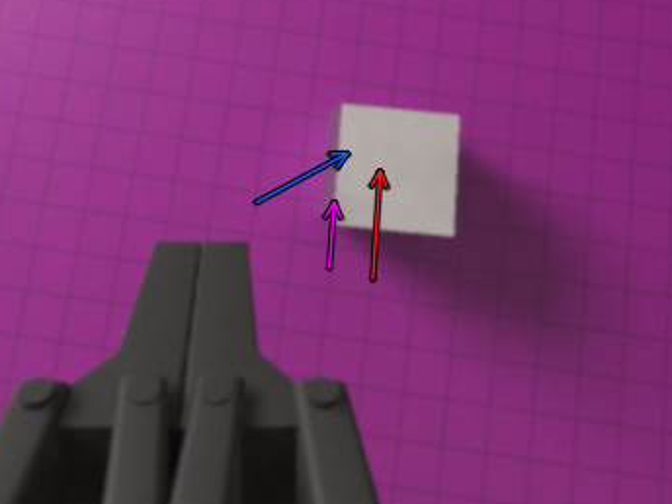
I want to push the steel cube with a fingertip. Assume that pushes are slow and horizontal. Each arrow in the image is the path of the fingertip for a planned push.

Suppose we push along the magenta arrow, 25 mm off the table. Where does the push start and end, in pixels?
From (329, 268) to (334, 202)

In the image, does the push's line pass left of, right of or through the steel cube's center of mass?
Left of it

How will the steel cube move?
It slides, and turns clockwise by about 15° (seen from above).
